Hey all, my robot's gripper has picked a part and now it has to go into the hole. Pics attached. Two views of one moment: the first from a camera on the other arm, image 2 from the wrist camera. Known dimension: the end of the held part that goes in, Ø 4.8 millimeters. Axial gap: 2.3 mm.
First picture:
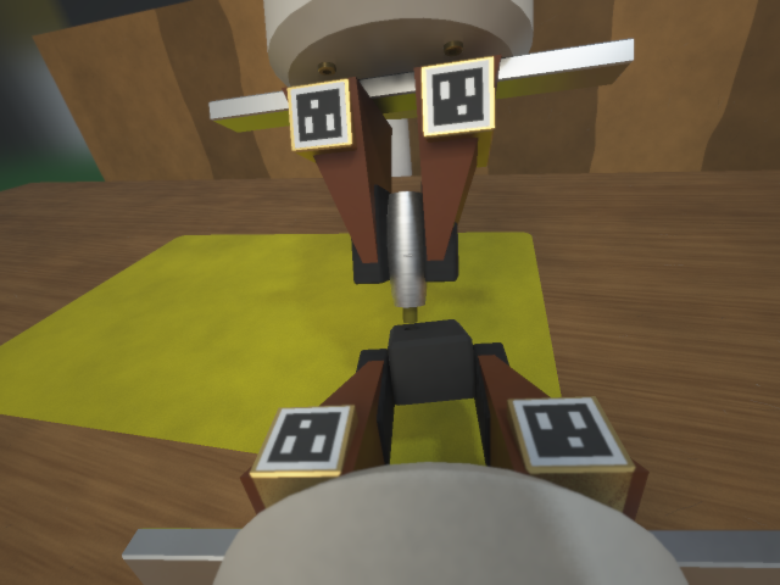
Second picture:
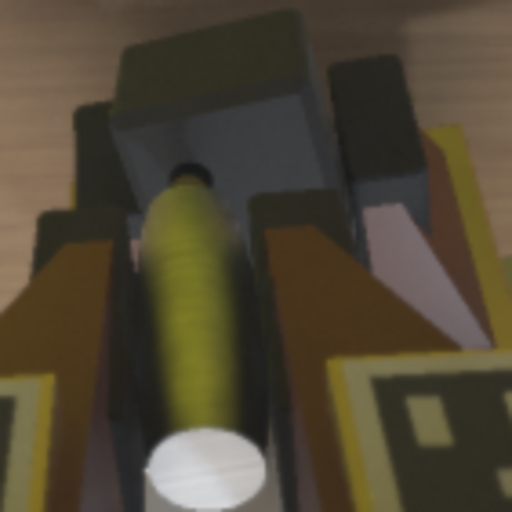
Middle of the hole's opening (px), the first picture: (412, 328)
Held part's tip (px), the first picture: (410, 321)
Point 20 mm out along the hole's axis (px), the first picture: (405, 268)
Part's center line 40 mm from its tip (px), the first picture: (405, 197)
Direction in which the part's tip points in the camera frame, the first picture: [0.05, 0.99, 0.12]
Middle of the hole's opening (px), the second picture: (191, 180)
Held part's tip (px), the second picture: (188, 191)
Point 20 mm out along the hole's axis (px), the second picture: (185, 291)
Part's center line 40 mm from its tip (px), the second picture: (206, 459)
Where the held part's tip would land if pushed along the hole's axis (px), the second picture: (188, 180)
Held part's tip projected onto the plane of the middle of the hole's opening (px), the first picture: (411, 328)

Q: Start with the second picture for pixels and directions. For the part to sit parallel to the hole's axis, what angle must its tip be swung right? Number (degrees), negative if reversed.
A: 4

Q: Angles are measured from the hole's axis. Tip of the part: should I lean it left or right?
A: Right.

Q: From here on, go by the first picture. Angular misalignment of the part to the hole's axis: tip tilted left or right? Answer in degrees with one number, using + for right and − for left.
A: -4

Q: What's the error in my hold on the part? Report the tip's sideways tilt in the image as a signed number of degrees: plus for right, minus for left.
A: -4°
